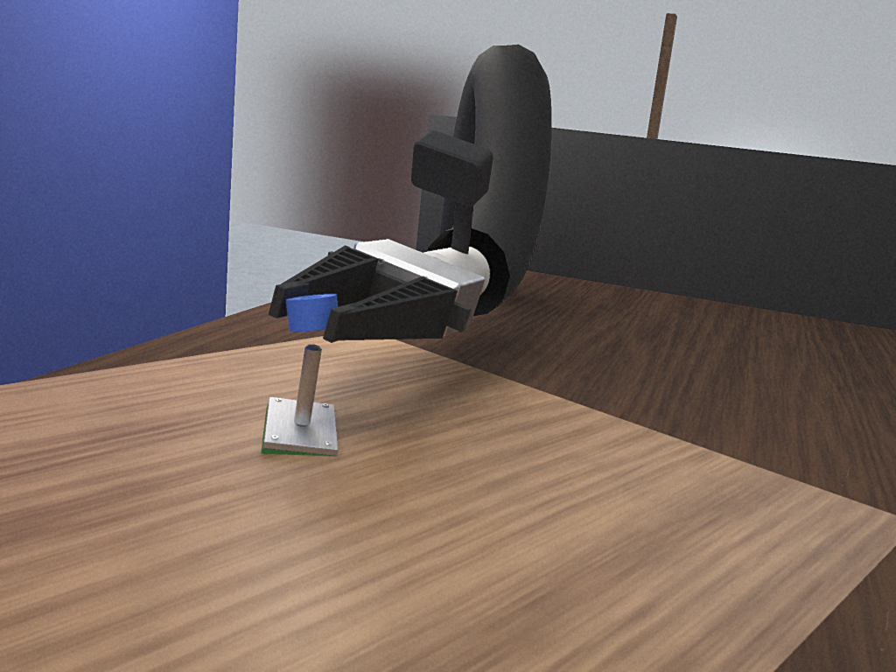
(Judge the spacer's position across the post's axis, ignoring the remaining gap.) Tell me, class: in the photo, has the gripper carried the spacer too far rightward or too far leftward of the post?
It has carried it too far leftward.

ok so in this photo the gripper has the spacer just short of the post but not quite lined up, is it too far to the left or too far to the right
too far to the left

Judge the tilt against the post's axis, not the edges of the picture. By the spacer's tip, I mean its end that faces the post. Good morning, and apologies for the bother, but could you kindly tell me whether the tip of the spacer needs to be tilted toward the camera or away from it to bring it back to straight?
Away

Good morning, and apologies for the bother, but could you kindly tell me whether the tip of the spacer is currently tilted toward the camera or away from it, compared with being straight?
Toward

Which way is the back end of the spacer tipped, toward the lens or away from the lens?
Away from the lens

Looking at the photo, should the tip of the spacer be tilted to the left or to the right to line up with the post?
To the left.

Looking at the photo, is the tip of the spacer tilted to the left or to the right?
To the right.
